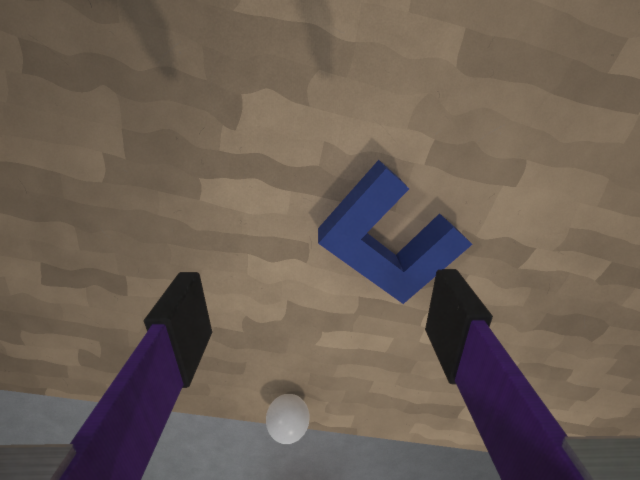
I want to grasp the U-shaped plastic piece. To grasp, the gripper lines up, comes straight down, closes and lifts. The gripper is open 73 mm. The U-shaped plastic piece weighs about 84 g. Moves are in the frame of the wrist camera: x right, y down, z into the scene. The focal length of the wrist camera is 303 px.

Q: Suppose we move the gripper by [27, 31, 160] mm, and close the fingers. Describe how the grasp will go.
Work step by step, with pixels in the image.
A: Open fingertips: [308, 301] and [393, 300]
Their height above the table: 3 mm
Way in: clear.
Between the pads: nothing. They close 3 mm to the side of it.
Answer: The fingers miss it, and close on air.
